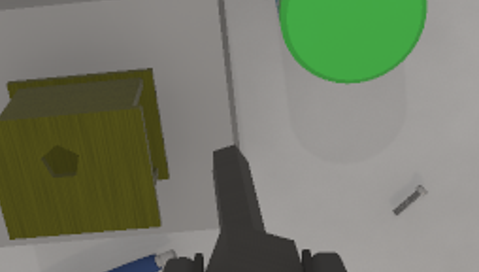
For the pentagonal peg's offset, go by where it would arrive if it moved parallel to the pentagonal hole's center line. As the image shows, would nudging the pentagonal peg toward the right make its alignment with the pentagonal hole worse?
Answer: Yes
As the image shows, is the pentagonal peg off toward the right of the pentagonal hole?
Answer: Yes
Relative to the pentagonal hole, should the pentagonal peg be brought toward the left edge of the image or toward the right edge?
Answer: It should be brought toward the left edge.
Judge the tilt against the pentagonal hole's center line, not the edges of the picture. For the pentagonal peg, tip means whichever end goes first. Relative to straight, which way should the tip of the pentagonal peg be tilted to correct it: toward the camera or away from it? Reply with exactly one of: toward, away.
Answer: toward
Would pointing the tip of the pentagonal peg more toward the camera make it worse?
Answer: No
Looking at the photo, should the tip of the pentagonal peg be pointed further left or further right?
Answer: It should be pointed further right.
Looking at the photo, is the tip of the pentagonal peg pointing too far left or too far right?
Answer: It's pointing too far left.
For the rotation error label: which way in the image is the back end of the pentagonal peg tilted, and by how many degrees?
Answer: Right, 3°
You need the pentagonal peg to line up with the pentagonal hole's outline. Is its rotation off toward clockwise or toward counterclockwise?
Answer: It's off toward clockwise.
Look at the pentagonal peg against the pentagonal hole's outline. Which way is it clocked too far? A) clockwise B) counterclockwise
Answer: A
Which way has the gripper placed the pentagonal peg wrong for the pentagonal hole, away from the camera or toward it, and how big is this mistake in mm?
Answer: Toward the camera, 14.5 mm.
